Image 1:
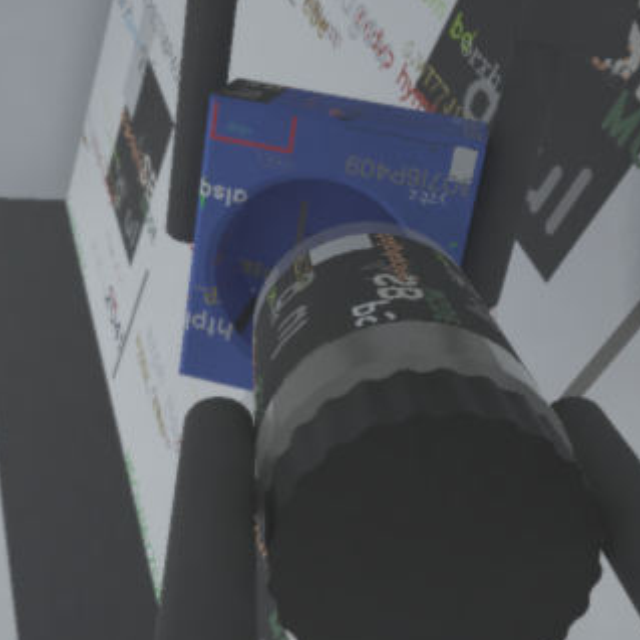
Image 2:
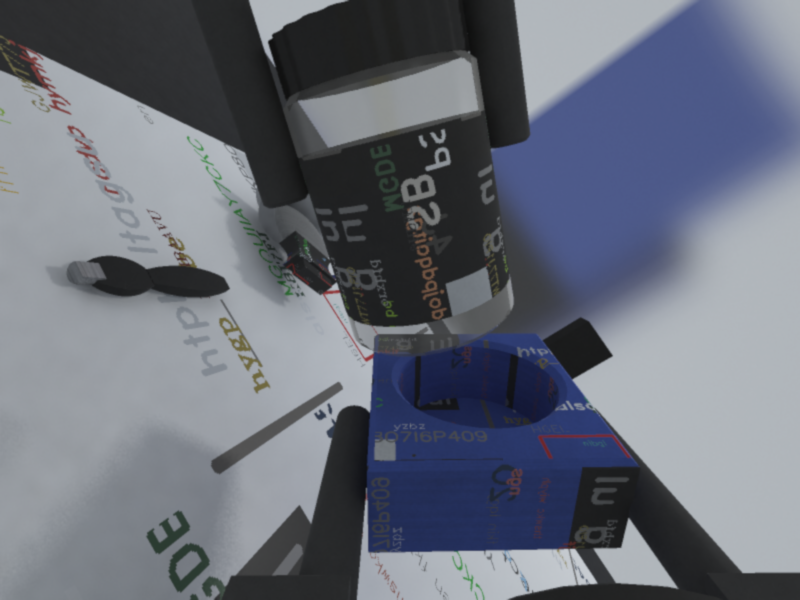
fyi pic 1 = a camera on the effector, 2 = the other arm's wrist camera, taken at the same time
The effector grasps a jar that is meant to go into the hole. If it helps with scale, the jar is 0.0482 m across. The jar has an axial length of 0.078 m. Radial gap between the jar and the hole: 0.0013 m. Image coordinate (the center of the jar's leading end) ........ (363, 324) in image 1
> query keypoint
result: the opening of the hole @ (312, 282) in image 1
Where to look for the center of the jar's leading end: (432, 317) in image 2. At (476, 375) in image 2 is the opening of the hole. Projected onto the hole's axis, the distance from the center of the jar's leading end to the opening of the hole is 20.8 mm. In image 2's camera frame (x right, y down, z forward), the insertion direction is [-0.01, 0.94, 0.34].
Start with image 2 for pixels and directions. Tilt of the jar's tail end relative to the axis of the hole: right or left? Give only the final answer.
left
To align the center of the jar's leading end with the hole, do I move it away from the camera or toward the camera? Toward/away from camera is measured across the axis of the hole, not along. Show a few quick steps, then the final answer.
Image 2: leading end at (432, 317), hole at (476, 375)
Image 1: leading end at (363, 324), hole at (312, 282)
Let g be the gap along the axis, d the offset away from image 2's camera, and s the offset to the right in image 2
s ≈ -14.7 mm
In image 2 it looks 15.9 mm out along the axis: 0.87 g + 0.49 d + 0.03 s = 15.9
In image 1 it looks 3.2 mm out along the axis: 0.39 g + 0.91 d + 0.11 s = 3.2
Solving: g = 20.8 mm, d = -3.6 mm
So: away
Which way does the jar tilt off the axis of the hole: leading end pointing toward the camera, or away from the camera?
away
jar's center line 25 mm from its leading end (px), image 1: (379, 378)
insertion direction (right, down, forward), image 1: [0.21, -0.29, 0.93]
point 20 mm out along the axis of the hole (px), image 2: (481, 317)
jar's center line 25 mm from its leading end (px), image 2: (414, 237)
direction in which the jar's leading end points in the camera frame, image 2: [0.23, 0.90, 0.37]
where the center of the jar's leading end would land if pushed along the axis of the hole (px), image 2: (430, 377)
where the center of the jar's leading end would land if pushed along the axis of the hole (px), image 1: (374, 290)
